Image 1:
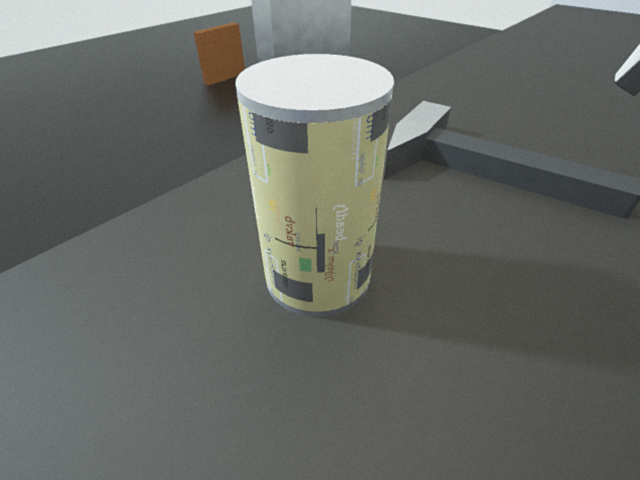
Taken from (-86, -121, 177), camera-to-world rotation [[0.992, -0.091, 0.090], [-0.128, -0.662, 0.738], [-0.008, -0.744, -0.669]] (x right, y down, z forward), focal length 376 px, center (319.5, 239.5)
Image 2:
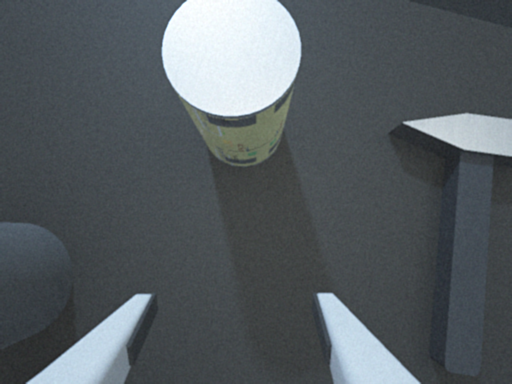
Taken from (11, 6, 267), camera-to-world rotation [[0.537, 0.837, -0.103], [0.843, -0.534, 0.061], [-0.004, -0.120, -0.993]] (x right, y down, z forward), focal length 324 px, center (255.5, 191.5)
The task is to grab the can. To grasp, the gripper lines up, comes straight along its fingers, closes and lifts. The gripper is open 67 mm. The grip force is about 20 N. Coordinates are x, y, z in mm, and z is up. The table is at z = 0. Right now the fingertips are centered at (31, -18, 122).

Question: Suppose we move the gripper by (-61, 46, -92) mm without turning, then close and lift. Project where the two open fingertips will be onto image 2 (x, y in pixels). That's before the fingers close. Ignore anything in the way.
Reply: (207, 168) and (297, 168)

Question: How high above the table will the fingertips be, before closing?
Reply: 30 mm

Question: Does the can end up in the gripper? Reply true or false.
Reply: false
